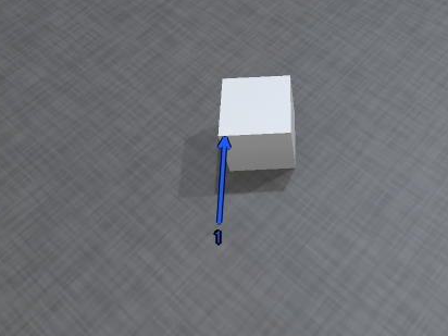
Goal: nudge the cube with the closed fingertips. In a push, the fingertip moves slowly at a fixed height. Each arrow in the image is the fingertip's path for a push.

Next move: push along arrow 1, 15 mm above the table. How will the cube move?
It slides, and turns clockwise by about 25° (seen from above).
